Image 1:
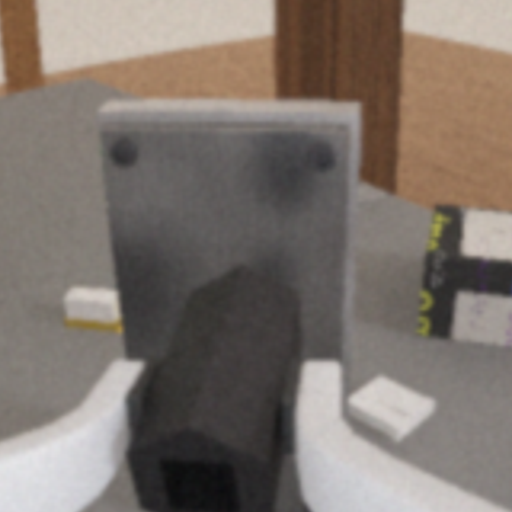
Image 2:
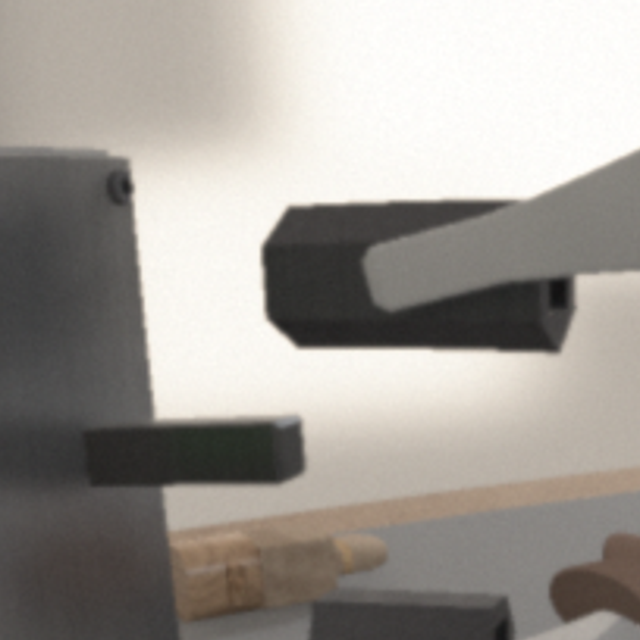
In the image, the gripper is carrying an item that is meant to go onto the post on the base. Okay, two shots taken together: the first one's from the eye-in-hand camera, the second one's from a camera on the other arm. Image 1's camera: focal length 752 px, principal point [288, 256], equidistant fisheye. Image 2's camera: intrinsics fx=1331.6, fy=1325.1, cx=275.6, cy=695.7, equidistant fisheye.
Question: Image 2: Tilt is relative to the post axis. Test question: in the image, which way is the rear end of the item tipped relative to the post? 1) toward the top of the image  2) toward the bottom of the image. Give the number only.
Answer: 2
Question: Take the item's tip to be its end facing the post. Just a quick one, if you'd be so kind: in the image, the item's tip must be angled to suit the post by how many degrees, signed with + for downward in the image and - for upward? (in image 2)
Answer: +3°
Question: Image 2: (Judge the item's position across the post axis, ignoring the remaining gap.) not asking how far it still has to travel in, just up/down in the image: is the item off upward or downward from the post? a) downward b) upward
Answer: b
